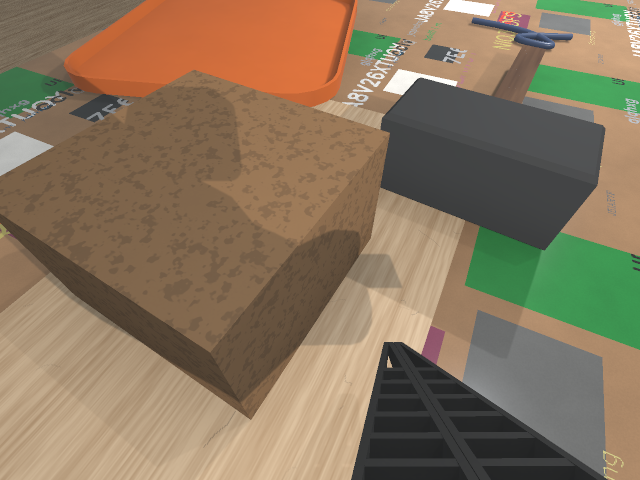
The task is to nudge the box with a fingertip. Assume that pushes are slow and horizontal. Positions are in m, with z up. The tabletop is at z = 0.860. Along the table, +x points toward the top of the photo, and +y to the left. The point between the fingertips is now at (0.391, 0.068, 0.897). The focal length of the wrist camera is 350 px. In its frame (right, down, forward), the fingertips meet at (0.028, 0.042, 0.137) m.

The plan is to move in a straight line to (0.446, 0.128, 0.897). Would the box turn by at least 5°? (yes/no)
no

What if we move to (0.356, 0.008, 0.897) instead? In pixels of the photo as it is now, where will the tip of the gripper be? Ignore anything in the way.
(588, 450)

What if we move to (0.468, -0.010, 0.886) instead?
(509, 222)

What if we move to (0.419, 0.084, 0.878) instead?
(343, 306)

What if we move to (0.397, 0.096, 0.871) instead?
(319, 356)
